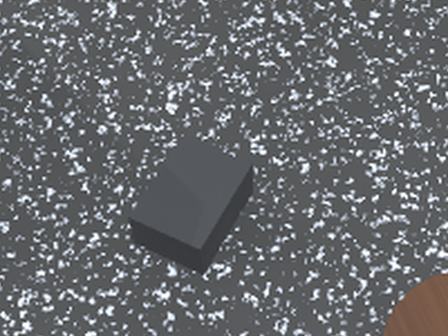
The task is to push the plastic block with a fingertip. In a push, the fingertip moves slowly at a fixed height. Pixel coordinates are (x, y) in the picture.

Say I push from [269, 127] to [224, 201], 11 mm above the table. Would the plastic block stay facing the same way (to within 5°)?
No
